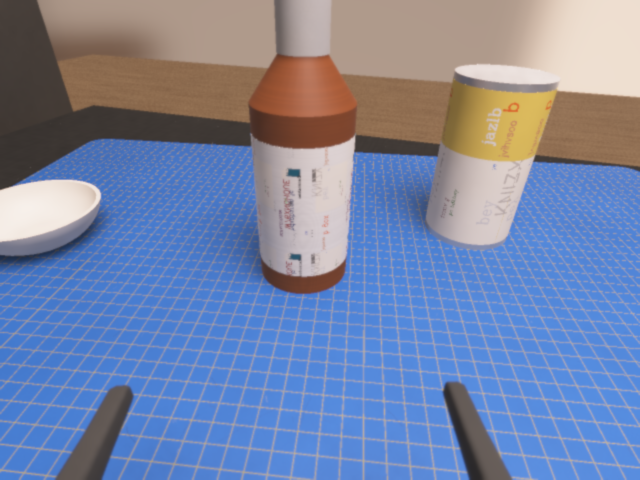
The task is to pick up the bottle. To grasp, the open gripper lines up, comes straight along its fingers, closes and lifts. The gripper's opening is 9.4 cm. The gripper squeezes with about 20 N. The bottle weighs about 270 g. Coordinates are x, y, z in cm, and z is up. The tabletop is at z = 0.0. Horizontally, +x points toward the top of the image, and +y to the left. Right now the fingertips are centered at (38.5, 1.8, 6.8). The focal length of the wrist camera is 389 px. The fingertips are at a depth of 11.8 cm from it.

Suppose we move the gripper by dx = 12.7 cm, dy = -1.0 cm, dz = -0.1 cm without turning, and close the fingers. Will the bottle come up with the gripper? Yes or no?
No

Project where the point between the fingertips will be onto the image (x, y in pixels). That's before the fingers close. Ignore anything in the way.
(320, 198)
